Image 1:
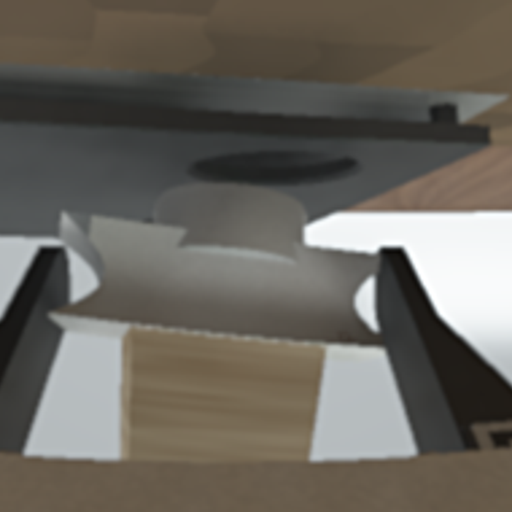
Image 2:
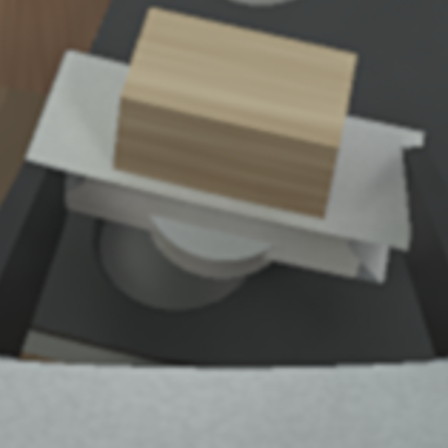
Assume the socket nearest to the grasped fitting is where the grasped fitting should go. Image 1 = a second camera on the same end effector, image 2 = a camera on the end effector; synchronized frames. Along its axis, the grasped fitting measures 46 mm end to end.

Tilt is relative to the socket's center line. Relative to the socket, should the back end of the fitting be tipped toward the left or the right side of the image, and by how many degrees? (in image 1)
Toward the right side, 4 degrees
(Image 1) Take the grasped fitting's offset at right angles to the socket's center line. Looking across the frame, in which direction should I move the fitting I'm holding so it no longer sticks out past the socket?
To the right.
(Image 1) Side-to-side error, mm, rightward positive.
-7.6 mm
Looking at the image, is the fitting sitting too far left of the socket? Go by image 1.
Yes
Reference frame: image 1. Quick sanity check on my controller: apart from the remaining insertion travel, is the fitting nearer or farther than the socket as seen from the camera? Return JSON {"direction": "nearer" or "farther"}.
{"direction": "farther"}
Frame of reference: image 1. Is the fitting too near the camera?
No
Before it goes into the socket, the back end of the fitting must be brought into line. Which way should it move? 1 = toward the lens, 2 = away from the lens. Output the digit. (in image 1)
2
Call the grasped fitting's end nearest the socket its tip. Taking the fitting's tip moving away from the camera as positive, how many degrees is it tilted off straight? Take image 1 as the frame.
8°
